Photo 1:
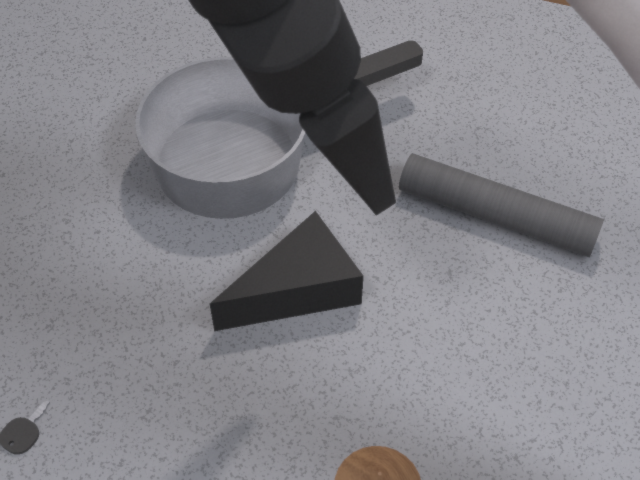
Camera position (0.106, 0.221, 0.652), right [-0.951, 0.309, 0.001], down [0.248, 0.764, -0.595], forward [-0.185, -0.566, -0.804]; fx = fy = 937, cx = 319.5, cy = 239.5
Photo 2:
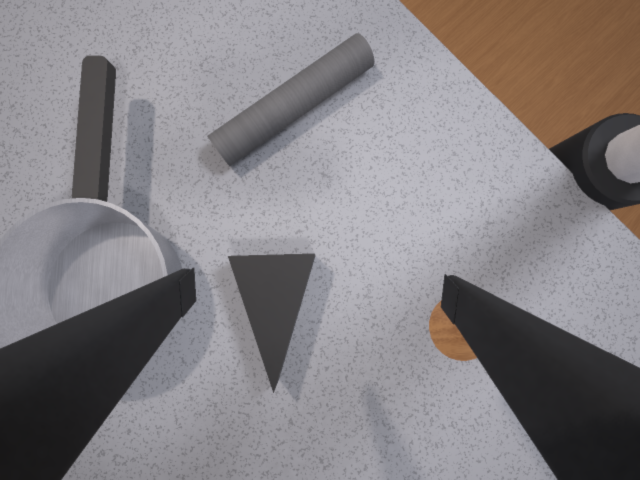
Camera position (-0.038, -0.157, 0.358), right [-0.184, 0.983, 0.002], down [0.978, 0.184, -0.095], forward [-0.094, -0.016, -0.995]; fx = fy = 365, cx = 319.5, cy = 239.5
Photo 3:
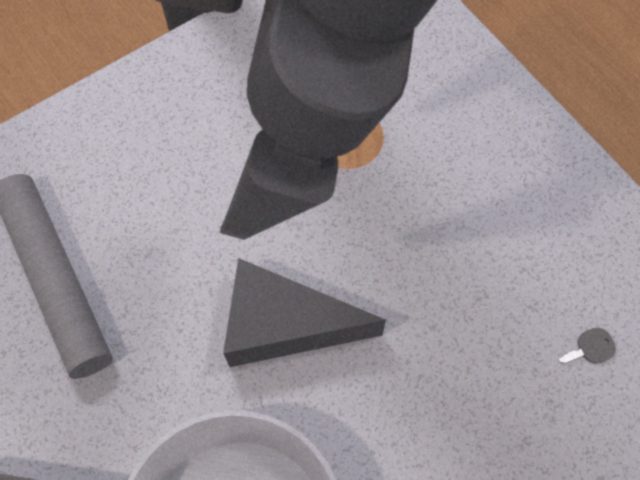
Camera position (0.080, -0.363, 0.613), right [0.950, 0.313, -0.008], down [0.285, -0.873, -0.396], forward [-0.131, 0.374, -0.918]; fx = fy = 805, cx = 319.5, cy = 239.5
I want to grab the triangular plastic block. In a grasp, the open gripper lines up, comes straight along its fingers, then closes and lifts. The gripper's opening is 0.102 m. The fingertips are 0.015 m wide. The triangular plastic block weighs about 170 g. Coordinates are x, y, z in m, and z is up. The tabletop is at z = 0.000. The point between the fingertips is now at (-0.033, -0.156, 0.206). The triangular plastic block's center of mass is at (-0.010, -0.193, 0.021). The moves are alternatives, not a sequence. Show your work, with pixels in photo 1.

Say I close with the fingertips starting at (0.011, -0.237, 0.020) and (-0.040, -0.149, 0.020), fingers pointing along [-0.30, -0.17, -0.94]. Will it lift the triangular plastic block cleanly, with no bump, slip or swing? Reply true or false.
Open fingertips: (257, 242) and (349, 311)
Their height above the table: 0.020 m
Way in: clear.
The fingers overlap it by 0.026 m from their tips.
Width at the pads: 0.059 m
Once gripped, the pads press on it about 20° from head-on.
Weight: about 170 g
Center of mass: (297, 276)
The pads can hold that.
Answer: true

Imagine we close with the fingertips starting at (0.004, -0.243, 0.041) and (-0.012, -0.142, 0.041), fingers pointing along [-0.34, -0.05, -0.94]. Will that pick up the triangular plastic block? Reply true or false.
Open fingertips: (262, 219) and (318, 313)
Their height above the table: 0.041 m
Way in: clear.
The fingers overlap it by 0.003 m from their tips.
They meet a corner or a slope.
That's too steep for friction to hold.
Answer: false

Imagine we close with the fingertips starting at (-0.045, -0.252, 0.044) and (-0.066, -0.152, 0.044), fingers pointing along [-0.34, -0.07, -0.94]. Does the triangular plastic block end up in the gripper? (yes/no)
Open fingertips: (316, 194) and (380, 282)
Their height above the table: 0.044 m
Way in: clear.
Between the pads: nothing. They close 0.001 m to the side of it.
Answer: no

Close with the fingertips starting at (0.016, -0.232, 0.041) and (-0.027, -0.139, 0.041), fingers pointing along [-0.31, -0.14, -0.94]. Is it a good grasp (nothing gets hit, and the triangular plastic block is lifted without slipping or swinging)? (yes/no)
Open fingertips: (252, 234) and (338, 311)
Their height above the table: 0.041 m
Way in: clear.
The fingers overlap it by 0.004 m from their tips.
They meet a corner or a slope.
That's too steep for friction to hold.
Answer: no
